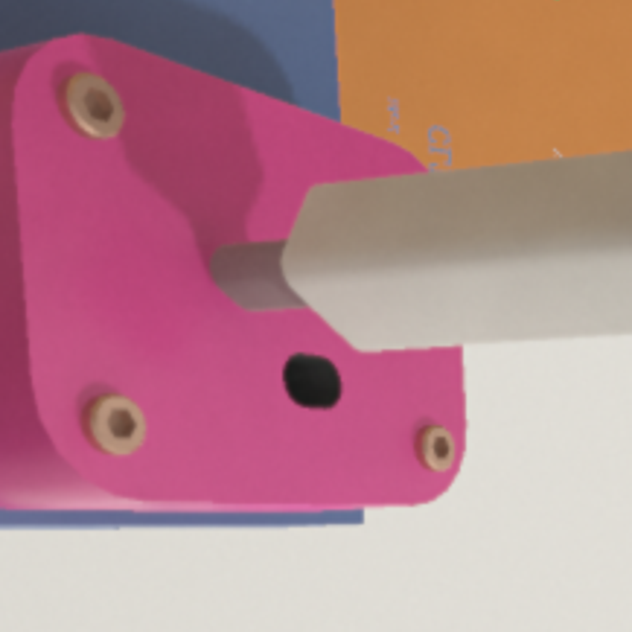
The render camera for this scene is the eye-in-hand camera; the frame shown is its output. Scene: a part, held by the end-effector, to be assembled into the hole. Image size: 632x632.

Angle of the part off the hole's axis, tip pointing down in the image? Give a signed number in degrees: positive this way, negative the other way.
-2

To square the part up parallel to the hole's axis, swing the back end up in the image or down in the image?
Up

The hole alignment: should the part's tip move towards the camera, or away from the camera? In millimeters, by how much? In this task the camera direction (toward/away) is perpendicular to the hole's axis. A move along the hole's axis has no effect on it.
Away, 5.7 mm

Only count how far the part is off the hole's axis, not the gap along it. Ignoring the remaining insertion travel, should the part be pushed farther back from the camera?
Yes.

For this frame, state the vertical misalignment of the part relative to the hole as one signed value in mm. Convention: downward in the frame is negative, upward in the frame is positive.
+8.8 mm

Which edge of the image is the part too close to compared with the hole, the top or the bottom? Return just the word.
top

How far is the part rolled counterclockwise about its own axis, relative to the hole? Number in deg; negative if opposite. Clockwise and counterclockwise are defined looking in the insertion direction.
-29

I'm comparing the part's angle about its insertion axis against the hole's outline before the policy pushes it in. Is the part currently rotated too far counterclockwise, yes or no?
No.

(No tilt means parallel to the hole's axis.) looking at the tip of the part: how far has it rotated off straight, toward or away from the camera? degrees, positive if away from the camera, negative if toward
-2°

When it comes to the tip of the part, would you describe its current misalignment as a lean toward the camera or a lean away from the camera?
Toward

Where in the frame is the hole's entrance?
[313, 381]

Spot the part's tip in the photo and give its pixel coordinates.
[237, 278]

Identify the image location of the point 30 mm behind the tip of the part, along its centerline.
[562, 251]

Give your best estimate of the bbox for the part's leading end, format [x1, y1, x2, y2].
[208, 244, 265, 311]

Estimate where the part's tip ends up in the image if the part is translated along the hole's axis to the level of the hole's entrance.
[235, 279]
